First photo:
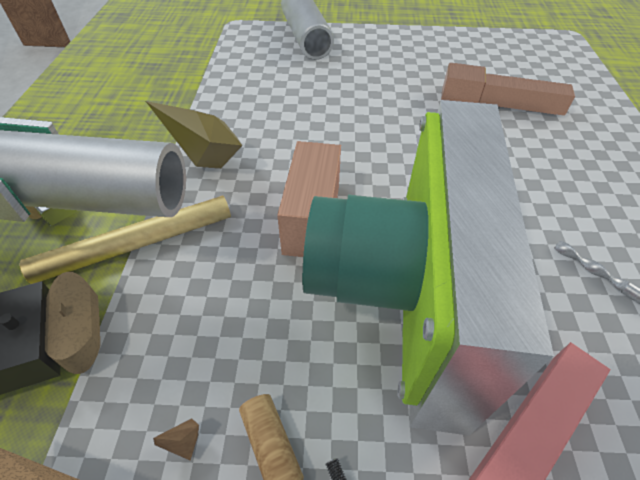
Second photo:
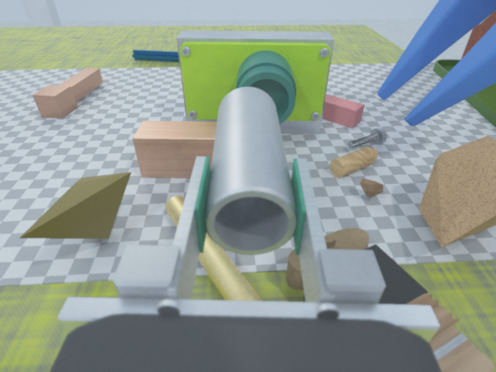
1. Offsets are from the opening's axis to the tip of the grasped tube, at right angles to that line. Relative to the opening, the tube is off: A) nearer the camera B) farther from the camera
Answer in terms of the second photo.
A

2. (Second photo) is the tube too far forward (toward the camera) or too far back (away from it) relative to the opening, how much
too far forward, 18 mm

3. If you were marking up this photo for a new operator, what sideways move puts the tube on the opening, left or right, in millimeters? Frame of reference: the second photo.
Right, 11 mm

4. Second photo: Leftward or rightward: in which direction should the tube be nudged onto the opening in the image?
Rightward

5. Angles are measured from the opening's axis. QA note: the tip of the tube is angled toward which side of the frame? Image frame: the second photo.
Left
